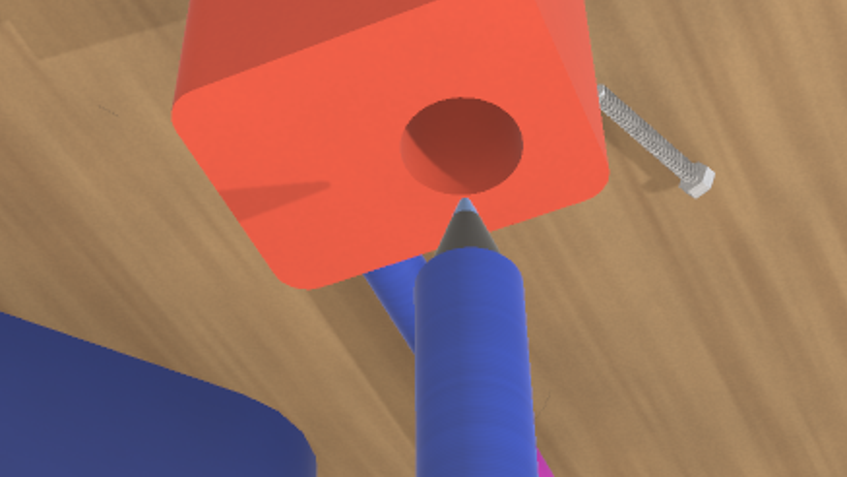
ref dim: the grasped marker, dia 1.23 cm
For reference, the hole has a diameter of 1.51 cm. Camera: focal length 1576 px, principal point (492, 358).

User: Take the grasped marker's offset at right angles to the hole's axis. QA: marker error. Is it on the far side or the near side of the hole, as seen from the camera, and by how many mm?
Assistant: Far side, 1.1 mm
